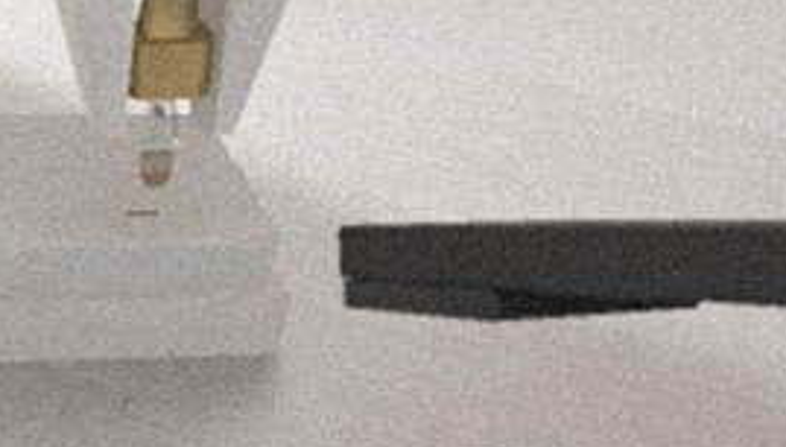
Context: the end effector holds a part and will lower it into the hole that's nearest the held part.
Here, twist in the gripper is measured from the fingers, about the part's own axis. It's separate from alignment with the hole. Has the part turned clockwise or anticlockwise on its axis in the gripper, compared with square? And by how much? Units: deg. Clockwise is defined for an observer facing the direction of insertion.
Can't tell exactly from this view: somewhere between 30 degrees clockwise and 12 degrees anticlockwise. I'd look again from closer, or from another side.

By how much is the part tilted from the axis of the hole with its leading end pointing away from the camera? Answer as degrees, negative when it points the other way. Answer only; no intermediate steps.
+1

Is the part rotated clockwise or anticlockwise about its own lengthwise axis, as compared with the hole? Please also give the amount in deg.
Can't tell exactly from this view: probably between 25 degrees clockwise and 18 degrees anticlockwise. A closer look or another angle would help.

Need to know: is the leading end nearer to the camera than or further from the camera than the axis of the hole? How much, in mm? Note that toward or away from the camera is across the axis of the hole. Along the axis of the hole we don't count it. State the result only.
nearer, 4.5 mm

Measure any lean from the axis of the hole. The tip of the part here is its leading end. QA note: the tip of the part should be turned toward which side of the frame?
Left

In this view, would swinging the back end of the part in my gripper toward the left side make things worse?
Yes

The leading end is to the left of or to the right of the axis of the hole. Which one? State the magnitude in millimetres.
right, 1.9 mm

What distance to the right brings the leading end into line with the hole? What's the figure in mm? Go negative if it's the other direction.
-1.9
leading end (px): x=154, y=186
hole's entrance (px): x=142, y=212
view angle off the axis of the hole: 60 degrees
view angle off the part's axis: 60 degrees
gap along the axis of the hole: 9.6 mm
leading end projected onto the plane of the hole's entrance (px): x=149, y=224
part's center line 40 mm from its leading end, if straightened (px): x=179, y=15
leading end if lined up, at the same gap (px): x=147, y=175
